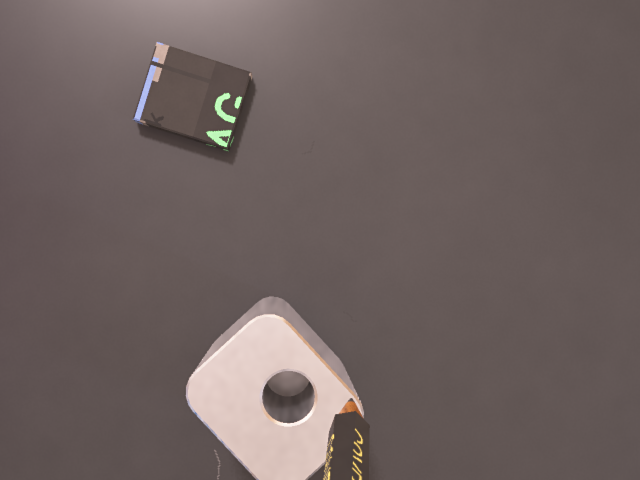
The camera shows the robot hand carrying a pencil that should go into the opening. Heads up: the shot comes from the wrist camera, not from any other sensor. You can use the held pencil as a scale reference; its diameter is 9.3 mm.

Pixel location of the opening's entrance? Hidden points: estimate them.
[288, 397]

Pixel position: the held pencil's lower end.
[351, 399]

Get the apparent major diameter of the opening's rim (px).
53 px

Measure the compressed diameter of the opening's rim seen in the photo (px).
52 px

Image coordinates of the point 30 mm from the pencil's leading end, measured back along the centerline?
[346, 471]

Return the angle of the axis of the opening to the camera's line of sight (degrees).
12°

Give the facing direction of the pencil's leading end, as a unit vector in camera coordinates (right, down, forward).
[0.08, -0.29, 0.95]

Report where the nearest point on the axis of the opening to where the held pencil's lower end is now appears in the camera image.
[289, 428]

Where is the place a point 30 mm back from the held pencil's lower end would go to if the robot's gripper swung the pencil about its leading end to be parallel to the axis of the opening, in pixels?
[364, 432]

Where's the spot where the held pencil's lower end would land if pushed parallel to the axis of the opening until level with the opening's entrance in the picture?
[340, 373]

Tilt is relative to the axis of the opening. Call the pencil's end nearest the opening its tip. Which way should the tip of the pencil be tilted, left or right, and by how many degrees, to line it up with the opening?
Left, 7 degrees

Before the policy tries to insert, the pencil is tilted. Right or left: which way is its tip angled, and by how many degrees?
Right, 7 degrees

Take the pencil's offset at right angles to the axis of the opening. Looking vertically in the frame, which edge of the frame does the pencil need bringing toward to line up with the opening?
The bottom edge

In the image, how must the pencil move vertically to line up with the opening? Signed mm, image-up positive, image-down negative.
-6.8 mm

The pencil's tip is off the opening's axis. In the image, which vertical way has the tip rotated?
Up

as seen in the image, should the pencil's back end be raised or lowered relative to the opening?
it should be raised.

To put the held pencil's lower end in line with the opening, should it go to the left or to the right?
Left

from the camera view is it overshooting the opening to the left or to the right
to the right
